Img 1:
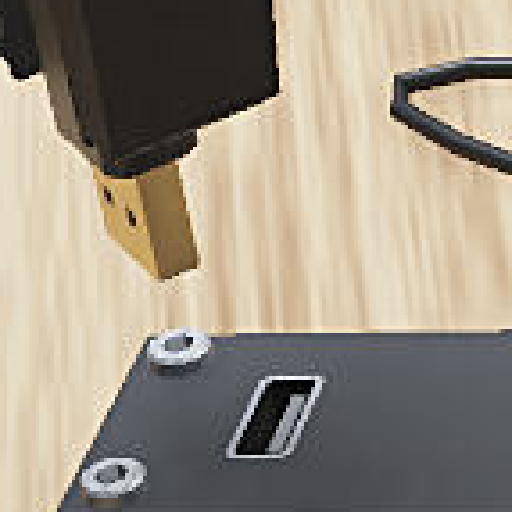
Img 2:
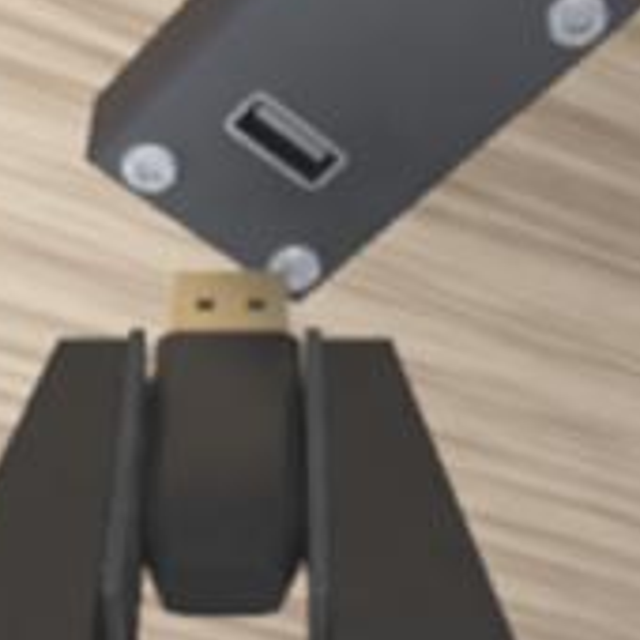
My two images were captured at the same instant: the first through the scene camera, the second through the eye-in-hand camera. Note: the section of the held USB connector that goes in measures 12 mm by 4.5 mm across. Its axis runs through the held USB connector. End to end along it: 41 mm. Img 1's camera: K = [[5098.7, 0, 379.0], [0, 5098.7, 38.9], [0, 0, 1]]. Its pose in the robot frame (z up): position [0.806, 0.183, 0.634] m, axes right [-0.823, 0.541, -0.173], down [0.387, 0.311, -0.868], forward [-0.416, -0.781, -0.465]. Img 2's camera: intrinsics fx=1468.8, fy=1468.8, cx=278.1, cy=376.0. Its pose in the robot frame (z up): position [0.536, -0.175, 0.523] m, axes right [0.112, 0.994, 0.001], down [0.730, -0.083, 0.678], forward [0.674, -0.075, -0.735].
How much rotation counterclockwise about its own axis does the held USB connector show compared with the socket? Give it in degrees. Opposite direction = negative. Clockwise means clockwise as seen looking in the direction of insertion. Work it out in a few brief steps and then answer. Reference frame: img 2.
Across its leading end, its midline runs from (176, 286) to (288, 286)
Matched to the socket, that would run from (188, 257) to (274, 314)
So it's rolled about 41° counterclockwise
So: +41
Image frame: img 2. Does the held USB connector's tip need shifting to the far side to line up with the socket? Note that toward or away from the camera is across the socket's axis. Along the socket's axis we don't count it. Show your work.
Img 2: leading end at (232, 286), socket at (286, 142)
Img 1: leading end at (153, 250), socket at (275, 417)
Let g be the gap along the axis, d the offset away from img 2's camera, and s the offset to the right in img 2
s ≈ -5.7 mm
In img 2 it looks 15.2 mm out along the axis: 0.55 g + 0.83 d + 0.03 s = 15.2
In img 1 it looks 17.4 mm out along the axis: 0.85 g - 0.16 d - 0.5 s = 17.4
Solving: g = 18.3 mm, d = 6.4 mm
So: no
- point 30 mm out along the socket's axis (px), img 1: (215, 142)
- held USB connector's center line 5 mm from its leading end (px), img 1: (143, 204)
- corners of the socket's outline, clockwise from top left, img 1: (268, 380), (317, 380), (283, 454), (232, 454)
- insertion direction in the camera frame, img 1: [0.17, 0.87, 0.47]
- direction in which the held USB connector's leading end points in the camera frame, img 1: [0.18, 0.87, 0.47]
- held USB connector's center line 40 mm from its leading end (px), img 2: (221, 578)
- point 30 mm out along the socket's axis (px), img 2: (288, 313)
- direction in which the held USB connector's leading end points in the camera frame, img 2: [0.00, -0.68, 0.73]
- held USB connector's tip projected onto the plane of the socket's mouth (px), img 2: (235, 186)
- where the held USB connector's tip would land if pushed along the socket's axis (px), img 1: (191, 415)
